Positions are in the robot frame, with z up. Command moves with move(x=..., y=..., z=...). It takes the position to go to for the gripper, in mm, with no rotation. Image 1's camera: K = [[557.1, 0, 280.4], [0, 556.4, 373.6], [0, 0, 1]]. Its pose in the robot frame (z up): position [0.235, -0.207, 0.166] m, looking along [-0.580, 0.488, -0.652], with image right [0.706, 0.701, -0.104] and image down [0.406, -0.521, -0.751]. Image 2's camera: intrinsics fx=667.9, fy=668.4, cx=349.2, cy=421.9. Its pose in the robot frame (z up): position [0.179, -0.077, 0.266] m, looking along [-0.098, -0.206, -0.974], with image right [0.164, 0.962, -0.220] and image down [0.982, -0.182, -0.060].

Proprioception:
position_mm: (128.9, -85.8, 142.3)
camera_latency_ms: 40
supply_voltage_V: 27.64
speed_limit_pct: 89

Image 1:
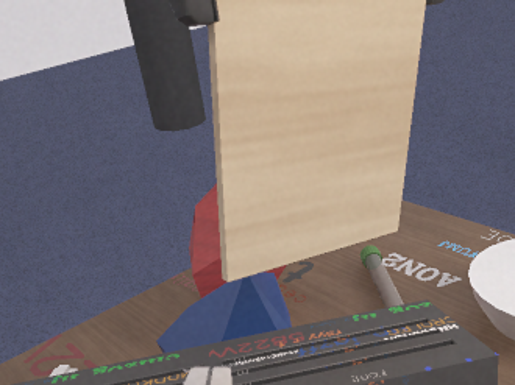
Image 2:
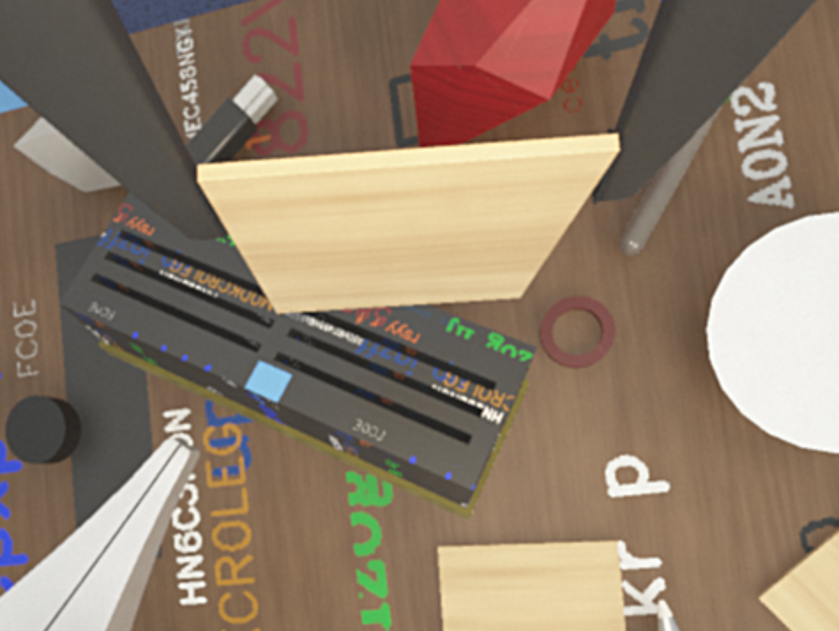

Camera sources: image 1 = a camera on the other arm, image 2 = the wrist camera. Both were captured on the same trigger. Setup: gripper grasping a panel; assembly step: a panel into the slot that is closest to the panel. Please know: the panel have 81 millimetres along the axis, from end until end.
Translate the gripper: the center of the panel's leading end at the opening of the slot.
move(x=135.8, y=-91.9, z=115.4)

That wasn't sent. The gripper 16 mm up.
move(x=128.9, y=-85.8, z=158.3)

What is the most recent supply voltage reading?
27.64 V
